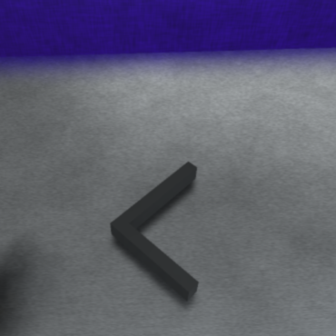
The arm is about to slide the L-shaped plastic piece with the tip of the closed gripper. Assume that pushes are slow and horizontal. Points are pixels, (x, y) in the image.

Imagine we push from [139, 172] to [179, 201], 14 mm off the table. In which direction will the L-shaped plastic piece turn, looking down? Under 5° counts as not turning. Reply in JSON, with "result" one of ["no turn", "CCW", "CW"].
{"result": "CW"}
